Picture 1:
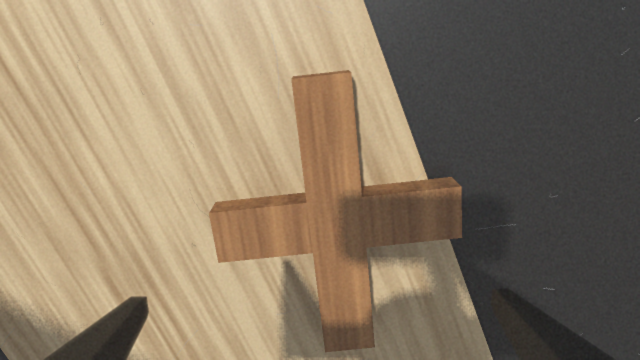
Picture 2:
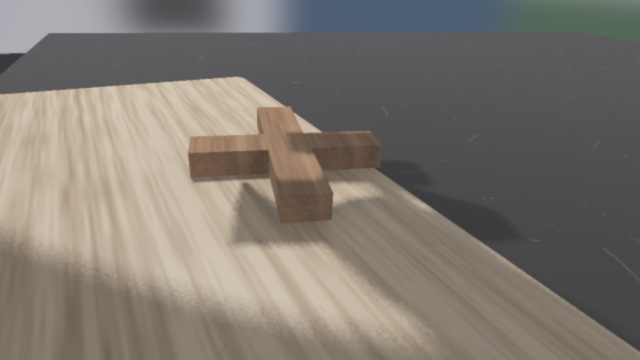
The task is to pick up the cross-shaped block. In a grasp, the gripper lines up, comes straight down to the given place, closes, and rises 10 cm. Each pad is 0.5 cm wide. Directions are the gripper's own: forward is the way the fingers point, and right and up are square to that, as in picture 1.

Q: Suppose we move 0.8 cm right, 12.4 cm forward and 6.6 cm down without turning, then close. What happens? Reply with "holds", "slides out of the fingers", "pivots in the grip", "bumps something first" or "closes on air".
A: holds
